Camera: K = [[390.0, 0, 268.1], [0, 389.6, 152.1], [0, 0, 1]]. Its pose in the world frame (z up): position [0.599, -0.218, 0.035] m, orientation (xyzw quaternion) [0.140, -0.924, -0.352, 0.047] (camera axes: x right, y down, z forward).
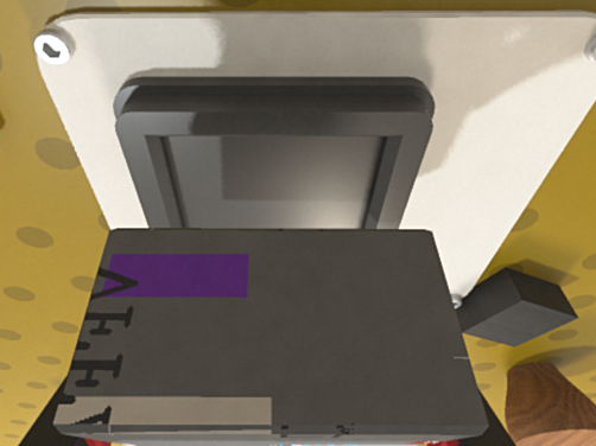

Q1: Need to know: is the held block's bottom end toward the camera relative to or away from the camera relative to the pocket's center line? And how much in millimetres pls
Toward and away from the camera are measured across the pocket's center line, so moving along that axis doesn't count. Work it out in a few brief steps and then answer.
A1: Leading end at (270, 284), pocket at (273, 217)
Gap along the axis ≈ 22.5 mm
Pushed straight in, it lands at (270, 186)
Its miss has a component of 30.5 px toward the camera
Scale that way ≈ 3.03 px/mm
Offset = 30.5 / 3.03 = 10.1 mm
So: 10.1 mm toward
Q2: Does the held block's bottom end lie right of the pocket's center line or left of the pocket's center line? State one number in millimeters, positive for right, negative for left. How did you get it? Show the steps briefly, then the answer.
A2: Leading end at (270, 284), pocket at (273, 217)
Gap along the axis ≈ 22.5 mm
Pushed straight in, it lands at (270, 186)
Its miss has a component of 2.3 px left
Scale that way ≈ 4.57 px/mm
Offset = 2.3 / 4.57 = 0.5 mm
So: -0.5
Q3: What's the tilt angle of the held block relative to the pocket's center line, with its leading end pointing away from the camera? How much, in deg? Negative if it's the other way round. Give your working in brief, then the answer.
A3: If it were straight, the held block would be seen about 60° from end-on
It's seen about 70° from end-on
Its rear end leans 70 - 60 = 10° away from the camera, so its leading end points toward the camera
So: -10
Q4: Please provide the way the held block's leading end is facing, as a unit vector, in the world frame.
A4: [0.05, -0.15, -0.99]
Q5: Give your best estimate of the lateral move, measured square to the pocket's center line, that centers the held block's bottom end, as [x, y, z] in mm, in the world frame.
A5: [-3.5, 9.5, 0.0]
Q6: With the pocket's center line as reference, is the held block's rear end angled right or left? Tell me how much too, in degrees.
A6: 0°
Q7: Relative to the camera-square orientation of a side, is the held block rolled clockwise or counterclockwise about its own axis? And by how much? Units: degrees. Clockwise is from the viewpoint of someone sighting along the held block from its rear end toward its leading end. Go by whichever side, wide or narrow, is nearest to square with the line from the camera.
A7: 0°
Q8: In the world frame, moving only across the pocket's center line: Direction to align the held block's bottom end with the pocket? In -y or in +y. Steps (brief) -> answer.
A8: Move right ≈ 0.5 mm, along [-0.96, -0.29, 0.00]
Move away from the camera ≈ 10.1 mm, along [-0.29, 0.96, 0.00]
y: 0.5 × -0.29 + 10.1 × 0.96 = 9.6 mm
So: +y
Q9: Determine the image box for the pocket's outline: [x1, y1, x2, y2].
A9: [156, 142, 390, 271]
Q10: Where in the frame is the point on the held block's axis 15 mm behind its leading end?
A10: (270, 388)
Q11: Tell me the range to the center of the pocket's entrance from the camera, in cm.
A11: 9.0 cm
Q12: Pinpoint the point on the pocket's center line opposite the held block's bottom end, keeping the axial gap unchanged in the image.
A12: (272, 313)
